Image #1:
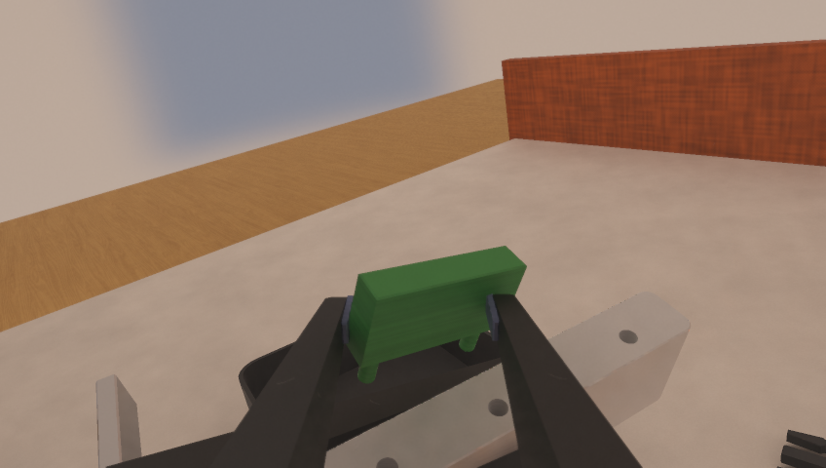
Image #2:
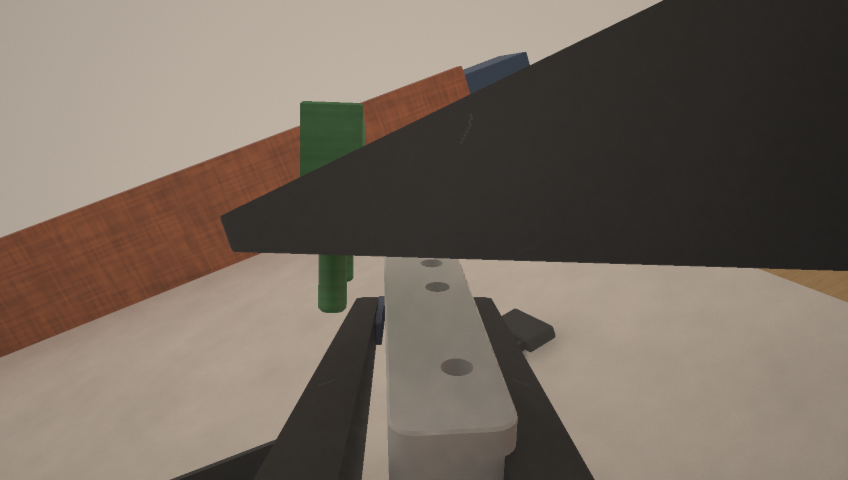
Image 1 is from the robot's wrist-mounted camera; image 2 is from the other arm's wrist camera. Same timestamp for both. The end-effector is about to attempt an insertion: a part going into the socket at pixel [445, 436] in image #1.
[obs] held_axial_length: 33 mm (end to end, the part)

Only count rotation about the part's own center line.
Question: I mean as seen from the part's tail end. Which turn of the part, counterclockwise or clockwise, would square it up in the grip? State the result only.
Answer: Clockwise
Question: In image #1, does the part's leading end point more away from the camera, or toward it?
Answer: Away
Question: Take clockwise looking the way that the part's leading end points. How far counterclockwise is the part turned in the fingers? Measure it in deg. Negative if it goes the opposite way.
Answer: +31
